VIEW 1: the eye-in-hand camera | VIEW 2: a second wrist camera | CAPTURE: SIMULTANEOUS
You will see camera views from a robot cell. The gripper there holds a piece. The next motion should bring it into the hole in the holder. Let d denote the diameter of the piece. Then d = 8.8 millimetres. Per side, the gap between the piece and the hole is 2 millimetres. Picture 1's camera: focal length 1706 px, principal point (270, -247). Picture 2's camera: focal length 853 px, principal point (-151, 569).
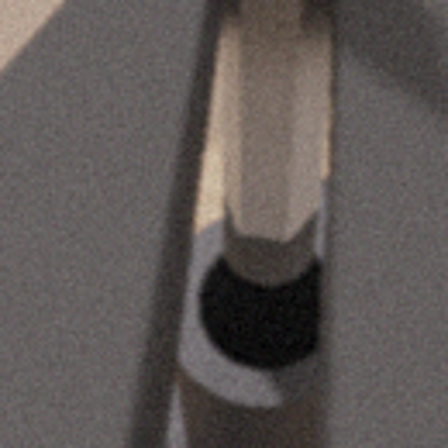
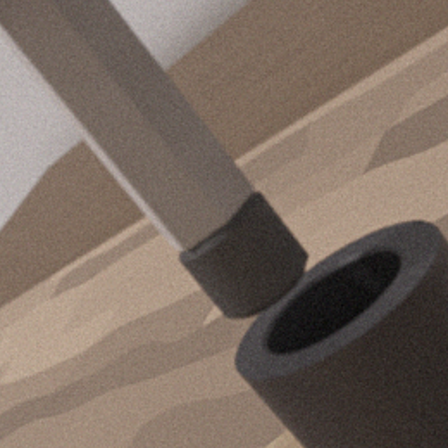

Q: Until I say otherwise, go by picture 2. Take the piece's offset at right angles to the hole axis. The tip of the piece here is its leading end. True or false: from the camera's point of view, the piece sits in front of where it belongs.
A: False
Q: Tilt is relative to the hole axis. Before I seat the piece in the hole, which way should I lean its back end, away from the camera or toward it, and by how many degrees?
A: Toward the camera, by 2 degrees.
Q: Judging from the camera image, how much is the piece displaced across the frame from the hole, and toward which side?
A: 3.2 mm toward the left
